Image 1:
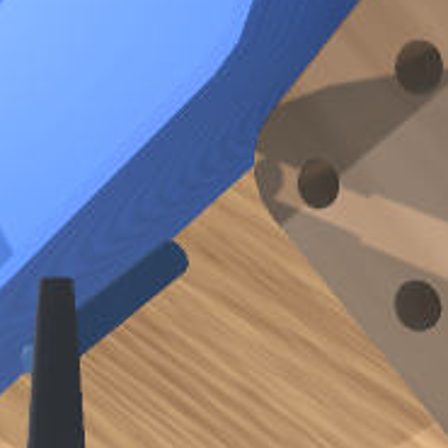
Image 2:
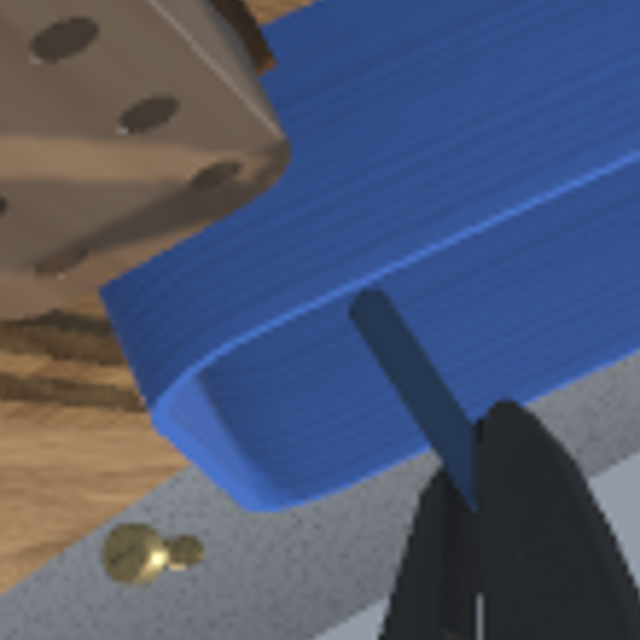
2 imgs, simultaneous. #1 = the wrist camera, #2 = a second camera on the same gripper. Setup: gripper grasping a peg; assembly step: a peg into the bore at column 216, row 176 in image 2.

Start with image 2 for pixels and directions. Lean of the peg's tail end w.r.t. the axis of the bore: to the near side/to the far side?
near side
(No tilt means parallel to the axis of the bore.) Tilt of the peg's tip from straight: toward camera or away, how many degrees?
Away, 16°
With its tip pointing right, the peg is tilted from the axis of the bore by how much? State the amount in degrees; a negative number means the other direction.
-6
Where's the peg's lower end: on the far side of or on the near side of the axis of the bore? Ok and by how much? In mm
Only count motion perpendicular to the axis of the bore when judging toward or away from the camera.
2 mm to the near side
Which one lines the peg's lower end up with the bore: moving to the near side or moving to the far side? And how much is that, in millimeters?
2 mm to the far side
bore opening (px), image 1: x=317, y=184
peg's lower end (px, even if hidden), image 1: x=174, y=255
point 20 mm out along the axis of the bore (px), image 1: x=228, y=203
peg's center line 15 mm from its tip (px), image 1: x=110, y=306
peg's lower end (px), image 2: x=365, y=301
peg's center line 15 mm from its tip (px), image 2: x=426, y=395
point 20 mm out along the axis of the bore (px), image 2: x=280, y=318
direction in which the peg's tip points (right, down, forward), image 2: [-0.48, -0.75, 0.45]
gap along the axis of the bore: 23 mm
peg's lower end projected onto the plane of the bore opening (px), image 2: x=288, y=137
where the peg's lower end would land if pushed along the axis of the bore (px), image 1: x=277, y=230
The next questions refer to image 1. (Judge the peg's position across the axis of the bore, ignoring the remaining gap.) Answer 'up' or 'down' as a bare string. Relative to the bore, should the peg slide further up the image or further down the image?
up
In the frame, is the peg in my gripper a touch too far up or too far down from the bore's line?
down
